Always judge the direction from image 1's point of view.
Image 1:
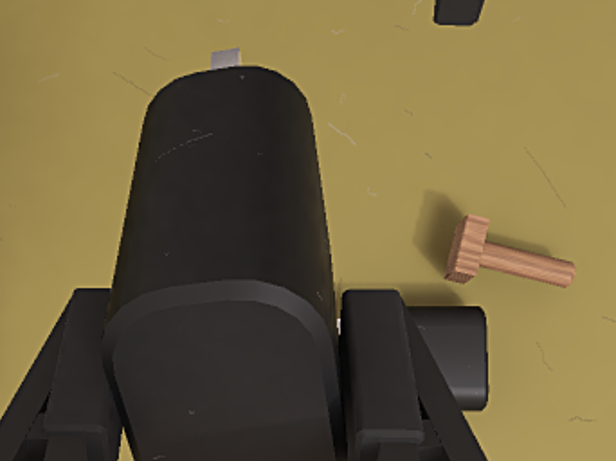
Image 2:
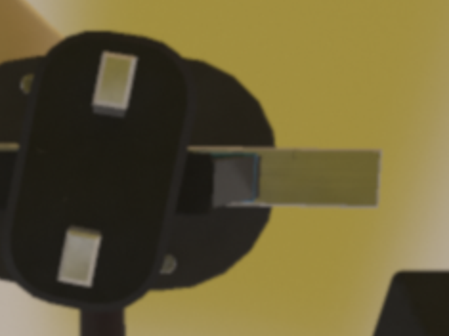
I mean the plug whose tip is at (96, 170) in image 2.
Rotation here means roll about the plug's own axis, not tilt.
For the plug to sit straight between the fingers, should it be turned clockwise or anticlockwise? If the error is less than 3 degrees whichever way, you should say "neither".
Clockwise
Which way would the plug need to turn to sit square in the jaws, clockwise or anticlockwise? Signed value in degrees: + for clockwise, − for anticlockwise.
9
